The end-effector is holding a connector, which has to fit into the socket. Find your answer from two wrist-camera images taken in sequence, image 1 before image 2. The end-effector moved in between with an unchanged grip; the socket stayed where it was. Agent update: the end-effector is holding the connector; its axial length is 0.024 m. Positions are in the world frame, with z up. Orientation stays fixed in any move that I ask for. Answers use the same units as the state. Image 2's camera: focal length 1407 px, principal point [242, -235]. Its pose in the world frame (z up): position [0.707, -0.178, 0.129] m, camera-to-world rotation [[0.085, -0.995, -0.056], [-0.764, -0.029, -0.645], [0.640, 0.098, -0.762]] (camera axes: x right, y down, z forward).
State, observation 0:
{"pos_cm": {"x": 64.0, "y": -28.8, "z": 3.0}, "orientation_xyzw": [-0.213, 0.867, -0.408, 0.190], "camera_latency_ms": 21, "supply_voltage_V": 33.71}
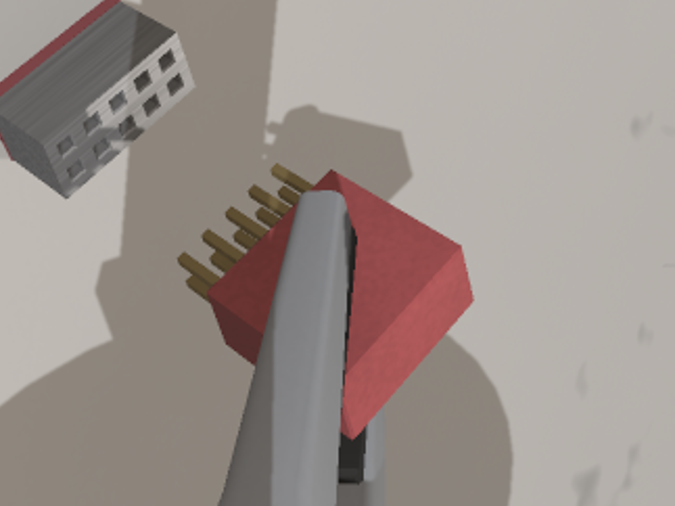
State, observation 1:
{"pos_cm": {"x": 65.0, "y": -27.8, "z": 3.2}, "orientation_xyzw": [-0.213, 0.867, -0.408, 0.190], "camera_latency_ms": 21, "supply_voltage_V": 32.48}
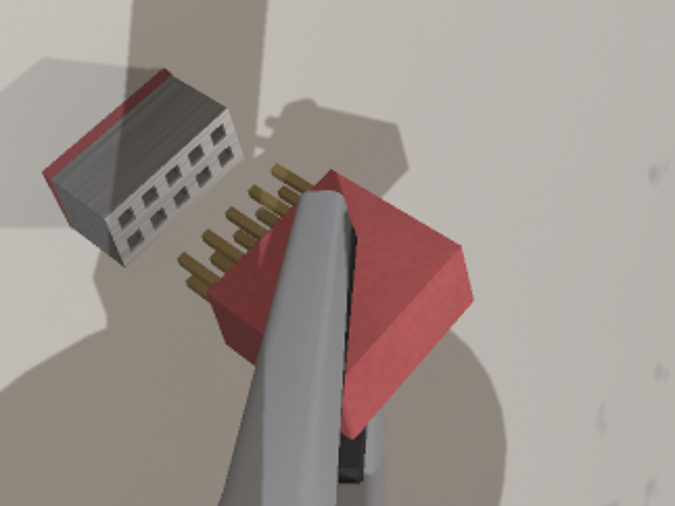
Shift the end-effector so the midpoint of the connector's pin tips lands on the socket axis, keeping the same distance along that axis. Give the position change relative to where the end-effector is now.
{"x": 0.0, "y": 0.0, "z": 0.0}
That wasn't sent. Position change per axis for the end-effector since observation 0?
{"x": 1.0, "y": 1.0, "z": 0.2}
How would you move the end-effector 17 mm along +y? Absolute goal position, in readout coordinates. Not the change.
{"x": 65.0, "y": -26.1, "z": 3.2}
